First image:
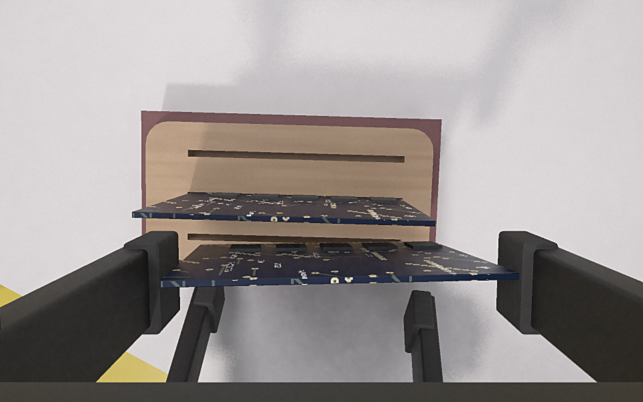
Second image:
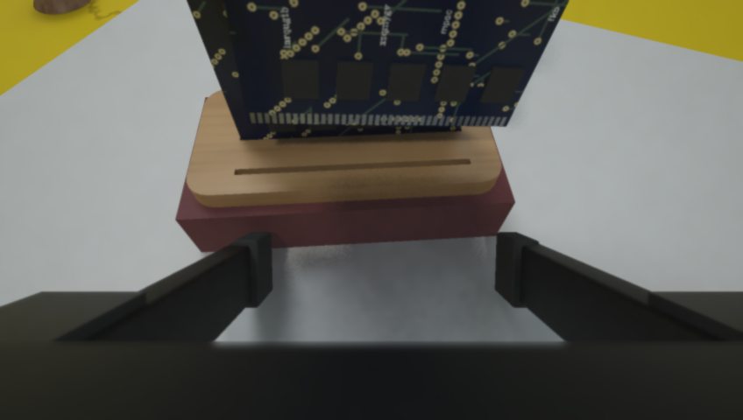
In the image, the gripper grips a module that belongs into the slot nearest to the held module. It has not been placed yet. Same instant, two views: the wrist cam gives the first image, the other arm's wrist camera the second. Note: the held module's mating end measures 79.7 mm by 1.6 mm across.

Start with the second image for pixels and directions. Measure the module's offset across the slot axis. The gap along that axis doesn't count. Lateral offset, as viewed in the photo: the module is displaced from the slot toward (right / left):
Right
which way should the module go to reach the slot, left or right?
left
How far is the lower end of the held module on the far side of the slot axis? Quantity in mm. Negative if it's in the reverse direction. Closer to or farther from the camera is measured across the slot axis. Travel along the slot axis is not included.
2.2
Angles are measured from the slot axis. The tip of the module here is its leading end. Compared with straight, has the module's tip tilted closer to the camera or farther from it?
Closer to the camera.
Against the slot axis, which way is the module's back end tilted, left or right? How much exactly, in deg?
Right, 5.2°
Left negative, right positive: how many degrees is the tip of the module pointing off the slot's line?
-5.2°
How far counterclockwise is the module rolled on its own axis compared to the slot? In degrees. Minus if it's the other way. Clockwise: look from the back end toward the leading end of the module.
1.7
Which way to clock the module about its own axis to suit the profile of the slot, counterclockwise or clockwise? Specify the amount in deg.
Clockwise, 1.7°
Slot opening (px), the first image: (294, 239)
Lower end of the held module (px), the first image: (318, 244)
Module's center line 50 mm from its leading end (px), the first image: (337, 269)
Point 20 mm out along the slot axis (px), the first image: (291, 249)
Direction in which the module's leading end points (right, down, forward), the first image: [-0.10, -0.04, 0.99]
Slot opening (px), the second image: (354, 166)
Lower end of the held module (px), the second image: (383, 123)
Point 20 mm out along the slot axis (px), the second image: (352, 123)
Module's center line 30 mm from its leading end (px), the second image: (399, 27)
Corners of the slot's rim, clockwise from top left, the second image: (237, 169), (466, 158), (468, 164), (236, 175)
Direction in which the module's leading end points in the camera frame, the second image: [-0.10, 0.60, 0.79]
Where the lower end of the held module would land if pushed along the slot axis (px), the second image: (381, 161)
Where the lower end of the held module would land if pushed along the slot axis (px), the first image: (319, 236)
